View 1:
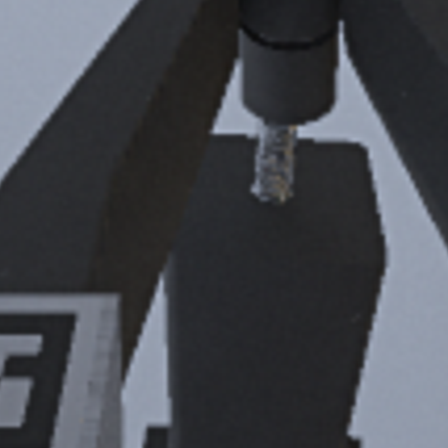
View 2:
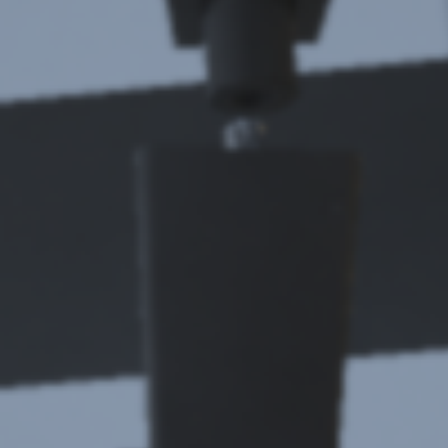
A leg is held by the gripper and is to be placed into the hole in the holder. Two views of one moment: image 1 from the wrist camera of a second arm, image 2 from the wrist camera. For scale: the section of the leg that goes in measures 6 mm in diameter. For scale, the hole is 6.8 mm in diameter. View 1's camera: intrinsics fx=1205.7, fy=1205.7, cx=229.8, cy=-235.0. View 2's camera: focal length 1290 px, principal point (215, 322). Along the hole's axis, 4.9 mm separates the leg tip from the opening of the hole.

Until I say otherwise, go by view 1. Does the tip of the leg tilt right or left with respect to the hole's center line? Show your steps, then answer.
Tip at (278, 120)
50 mm back along its center line: (255, 399)
If it were straight, that would be at (276, 359)
The difference has a component of 20.5 px left
At about 6.08 px/mm, that's 20.5 / 6.08 = 3.4 mm
Its back end leans asin(3.4 / 50) = 4° that way, so its tip points right
So: right

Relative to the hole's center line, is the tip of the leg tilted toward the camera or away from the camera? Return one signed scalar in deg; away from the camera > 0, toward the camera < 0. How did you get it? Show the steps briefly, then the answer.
Tip at (278, 120)
50 mm back along its center line: (255, 399)
If it were straight, that would be at (276, 359)
The difference has a component of 43.7 px toward the camera
At about 5.24 px/mm, that's 43.7 / 5.24 = 8.3 mm
Its back end leans asin(8.3 / 50) = 10° that way, so its tip points away from the camera
So: 10

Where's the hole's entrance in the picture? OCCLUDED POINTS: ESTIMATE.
(288, 95)

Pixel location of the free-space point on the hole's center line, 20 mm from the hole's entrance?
(287, 199)

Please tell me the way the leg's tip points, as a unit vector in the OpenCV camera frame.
[0.07, -0.97, -0.24]

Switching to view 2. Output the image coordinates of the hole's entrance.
(253, 99)

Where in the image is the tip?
(245, 130)

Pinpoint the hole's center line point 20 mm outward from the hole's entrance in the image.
(260, 221)

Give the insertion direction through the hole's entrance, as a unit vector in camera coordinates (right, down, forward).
[-0.05, -0.97, 0.22]

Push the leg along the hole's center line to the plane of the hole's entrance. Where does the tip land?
(243, 100)

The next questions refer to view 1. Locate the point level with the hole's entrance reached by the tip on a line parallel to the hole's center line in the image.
(278, 94)

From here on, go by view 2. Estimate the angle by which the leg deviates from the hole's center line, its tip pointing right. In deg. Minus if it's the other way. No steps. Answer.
4

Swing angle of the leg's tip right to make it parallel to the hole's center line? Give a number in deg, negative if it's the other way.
-4

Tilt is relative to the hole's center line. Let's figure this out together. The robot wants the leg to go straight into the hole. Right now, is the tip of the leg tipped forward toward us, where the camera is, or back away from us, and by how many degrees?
Back away from us, 10 degrees.

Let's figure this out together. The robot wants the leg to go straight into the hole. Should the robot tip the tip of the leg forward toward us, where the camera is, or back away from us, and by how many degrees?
Forward toward us, 10 degrees.
